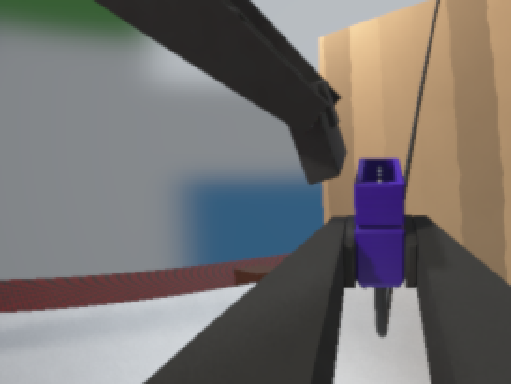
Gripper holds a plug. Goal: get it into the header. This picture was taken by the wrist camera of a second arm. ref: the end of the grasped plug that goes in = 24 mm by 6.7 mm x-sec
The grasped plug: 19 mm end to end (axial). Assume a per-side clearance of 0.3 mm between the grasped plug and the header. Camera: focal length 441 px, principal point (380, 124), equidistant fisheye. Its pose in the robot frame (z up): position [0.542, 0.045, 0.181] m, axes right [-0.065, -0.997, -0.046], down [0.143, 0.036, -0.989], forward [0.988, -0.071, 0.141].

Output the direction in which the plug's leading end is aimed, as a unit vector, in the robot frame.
[0.24, -0.27, -0.93]

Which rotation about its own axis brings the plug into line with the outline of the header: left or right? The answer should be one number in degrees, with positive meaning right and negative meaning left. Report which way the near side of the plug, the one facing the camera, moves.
0

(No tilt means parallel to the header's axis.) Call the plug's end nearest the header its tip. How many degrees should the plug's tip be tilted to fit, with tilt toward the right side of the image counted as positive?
-17°

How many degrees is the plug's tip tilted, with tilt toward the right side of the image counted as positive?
17°

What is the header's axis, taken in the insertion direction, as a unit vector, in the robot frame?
[0.25, 0.02, -0.97]

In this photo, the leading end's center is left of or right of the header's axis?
left

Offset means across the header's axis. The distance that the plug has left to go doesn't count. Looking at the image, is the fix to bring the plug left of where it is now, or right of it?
The fix is to bring it right.

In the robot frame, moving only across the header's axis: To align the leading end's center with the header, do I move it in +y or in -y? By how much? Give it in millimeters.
-y, 11.0 mm

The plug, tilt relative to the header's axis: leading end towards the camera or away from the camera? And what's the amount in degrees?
0 degrees

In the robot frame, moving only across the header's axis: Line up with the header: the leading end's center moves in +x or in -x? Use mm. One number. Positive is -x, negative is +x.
-2.9
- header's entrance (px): (379, 169)
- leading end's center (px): (330, 167)
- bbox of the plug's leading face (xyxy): [308, 152, 347, 186]
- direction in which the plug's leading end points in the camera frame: [0.30, 0.95, 0.12]
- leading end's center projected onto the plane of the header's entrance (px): (330, 173)
